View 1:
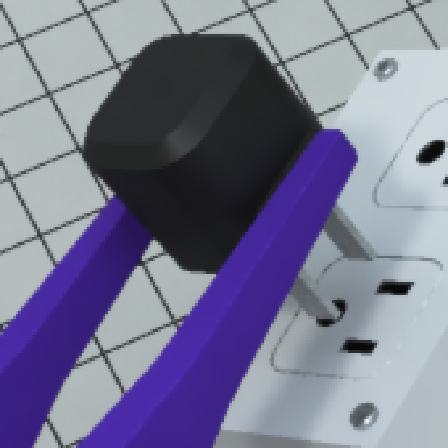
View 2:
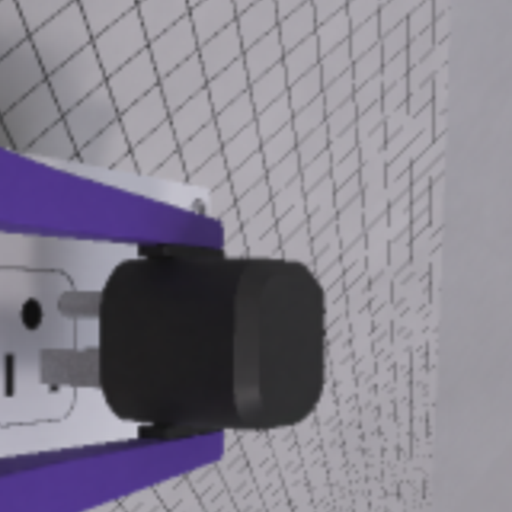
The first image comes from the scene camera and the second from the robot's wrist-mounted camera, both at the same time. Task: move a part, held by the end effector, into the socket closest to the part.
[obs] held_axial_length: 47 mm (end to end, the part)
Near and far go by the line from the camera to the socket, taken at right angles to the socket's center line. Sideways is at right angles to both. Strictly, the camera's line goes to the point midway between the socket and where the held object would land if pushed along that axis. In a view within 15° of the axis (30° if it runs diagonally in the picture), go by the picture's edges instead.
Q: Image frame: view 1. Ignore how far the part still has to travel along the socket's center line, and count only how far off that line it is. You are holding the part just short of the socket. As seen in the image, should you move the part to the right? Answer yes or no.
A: Yes
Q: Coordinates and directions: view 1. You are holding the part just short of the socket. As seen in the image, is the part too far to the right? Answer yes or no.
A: No
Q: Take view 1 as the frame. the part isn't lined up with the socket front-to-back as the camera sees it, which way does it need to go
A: forward, toward the camera
